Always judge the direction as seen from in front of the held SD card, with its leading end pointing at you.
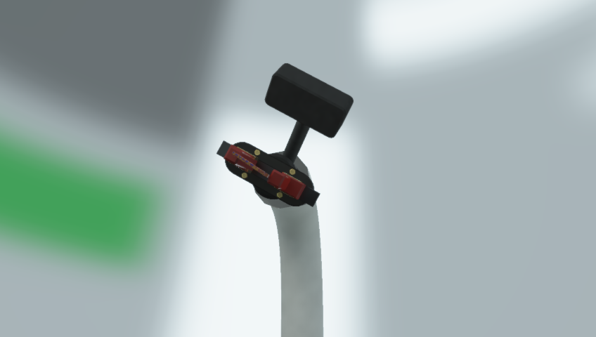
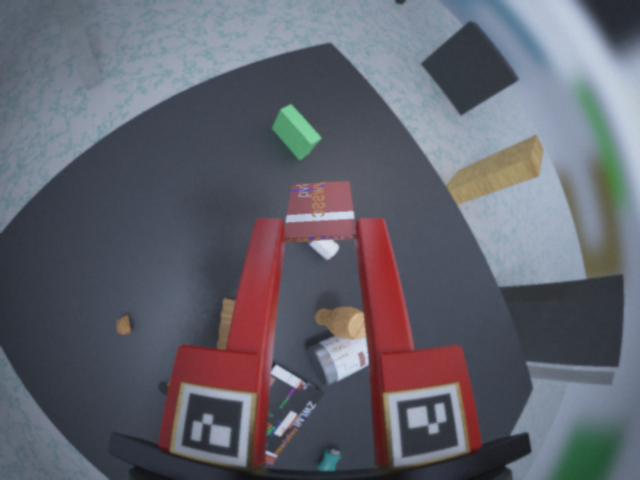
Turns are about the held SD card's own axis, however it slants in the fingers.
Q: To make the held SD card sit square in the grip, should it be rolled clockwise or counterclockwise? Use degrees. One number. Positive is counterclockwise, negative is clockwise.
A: 5

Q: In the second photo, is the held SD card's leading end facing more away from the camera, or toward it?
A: Away
